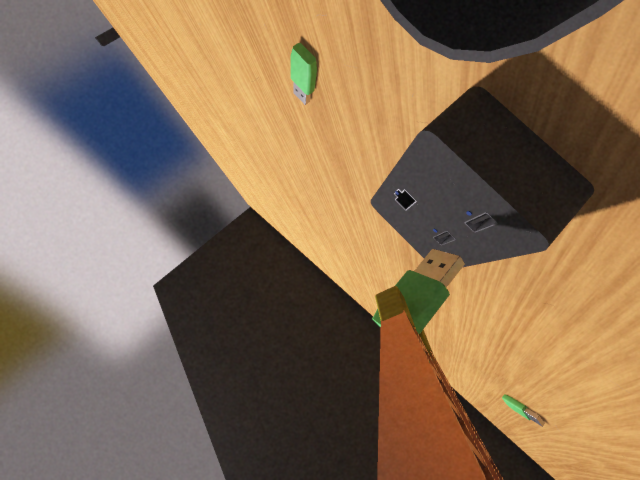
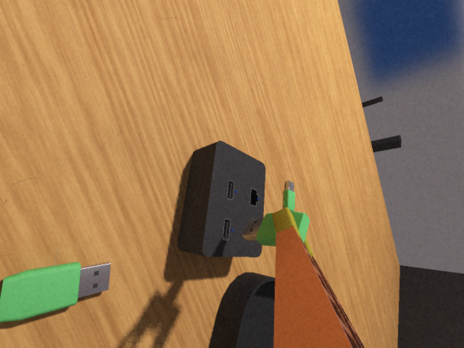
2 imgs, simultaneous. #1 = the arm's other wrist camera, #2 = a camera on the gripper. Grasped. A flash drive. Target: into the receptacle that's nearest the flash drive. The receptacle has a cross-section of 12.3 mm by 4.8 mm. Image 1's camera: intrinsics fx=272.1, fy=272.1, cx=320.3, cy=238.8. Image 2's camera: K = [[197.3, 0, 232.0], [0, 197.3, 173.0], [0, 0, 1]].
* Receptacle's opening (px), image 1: (479, 222)
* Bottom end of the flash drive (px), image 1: (448, 255)
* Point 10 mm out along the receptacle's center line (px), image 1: (463, 240)
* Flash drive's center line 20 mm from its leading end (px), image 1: (414, 298)
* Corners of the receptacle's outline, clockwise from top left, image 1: (465, 222), (486, 213), (496, 223), (474, 231)
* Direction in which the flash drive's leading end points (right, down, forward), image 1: [0.67, -0.72, 0.17]
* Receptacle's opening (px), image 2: (226, 229)
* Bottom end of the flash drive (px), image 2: (248, 228)
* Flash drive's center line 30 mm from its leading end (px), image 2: (294, 228)
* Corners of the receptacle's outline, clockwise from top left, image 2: (224, 219), (230, 219), (228, 239), (222, 239)
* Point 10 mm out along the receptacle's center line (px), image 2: (238, 230)
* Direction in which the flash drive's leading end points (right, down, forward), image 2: [-0.65, 0.21, 0.73]
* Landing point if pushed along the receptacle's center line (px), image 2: (226, 227)
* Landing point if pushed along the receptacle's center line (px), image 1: (478, 223)

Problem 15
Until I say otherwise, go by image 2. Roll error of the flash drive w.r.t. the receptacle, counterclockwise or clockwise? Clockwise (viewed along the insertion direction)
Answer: Clockwise

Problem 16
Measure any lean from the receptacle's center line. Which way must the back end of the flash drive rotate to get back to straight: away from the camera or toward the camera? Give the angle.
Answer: Away from the camera, 5°

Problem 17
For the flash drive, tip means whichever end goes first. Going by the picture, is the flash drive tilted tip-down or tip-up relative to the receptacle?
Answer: tip-down

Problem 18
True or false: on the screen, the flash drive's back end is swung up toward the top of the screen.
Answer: True

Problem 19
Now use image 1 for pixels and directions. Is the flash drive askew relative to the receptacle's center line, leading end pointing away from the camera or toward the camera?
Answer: Toward

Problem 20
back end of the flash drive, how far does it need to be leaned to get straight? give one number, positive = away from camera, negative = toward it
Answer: -4°

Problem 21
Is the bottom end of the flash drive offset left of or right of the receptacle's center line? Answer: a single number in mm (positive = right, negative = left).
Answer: -0.3
